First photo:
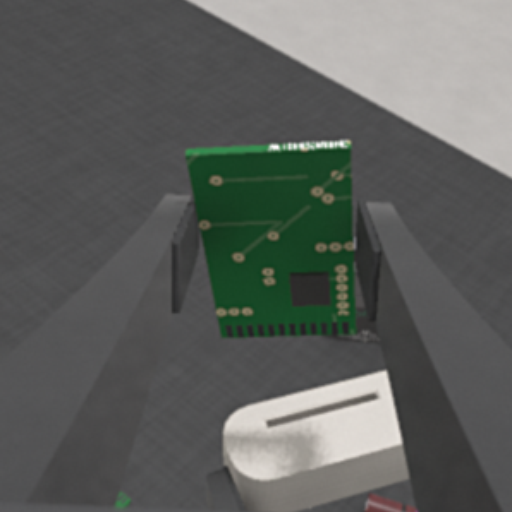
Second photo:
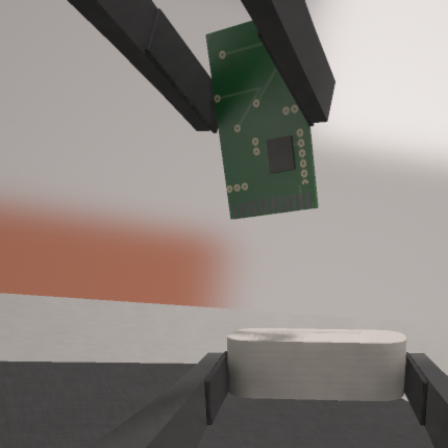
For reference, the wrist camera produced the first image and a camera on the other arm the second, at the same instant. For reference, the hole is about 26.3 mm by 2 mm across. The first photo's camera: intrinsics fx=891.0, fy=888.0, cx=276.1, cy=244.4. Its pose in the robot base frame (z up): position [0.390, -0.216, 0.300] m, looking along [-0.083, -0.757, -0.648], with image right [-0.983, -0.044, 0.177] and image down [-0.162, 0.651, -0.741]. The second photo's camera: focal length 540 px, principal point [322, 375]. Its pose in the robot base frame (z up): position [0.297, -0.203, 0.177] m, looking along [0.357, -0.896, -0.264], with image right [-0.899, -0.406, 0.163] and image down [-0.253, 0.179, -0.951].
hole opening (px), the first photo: [322, 408]
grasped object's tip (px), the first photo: [288, 333]
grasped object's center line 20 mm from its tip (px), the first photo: [280, 261]
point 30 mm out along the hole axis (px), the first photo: [332, 318]
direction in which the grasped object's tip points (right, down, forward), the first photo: [0.08, 0.71, 0.70]
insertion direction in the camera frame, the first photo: [-0.03, 0.72, 0.69]
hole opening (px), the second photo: [312, 332]
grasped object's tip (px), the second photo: [273, 214]
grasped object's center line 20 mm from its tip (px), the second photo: [263, 133]
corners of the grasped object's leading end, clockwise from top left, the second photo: [230, 219], [316, 208], [318, 208], [233, 219]
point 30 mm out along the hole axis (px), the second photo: [312, 223]
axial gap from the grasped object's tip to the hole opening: 32.3 mm
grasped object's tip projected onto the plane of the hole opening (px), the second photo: [274, 333]
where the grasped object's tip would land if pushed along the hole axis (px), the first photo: [283, 431]

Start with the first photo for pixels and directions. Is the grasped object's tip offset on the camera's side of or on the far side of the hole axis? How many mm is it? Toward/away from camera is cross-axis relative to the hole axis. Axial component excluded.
7.0 mm to the camera's side

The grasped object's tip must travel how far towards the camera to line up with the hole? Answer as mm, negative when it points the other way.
-7.0

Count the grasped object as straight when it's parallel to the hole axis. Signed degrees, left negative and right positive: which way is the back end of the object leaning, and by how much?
-6°

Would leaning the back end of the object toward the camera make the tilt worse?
Yes

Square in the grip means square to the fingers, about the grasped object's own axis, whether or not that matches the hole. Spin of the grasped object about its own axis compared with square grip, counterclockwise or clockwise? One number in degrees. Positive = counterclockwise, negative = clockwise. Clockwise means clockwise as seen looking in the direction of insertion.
0

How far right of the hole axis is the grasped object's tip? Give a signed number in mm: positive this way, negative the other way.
-8.3

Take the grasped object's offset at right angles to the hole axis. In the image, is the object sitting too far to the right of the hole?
No

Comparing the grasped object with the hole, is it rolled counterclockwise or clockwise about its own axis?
clockwise

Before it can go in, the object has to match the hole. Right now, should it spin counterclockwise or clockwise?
counterclockwise

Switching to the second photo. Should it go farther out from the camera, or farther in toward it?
Farther out from the camera, 2.0 mm.

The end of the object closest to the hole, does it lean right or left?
It leans right.

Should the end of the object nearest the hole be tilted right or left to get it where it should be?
left

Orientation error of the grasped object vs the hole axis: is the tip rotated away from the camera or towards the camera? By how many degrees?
1 degree towards

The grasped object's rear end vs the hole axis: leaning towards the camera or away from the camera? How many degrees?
1 degree away
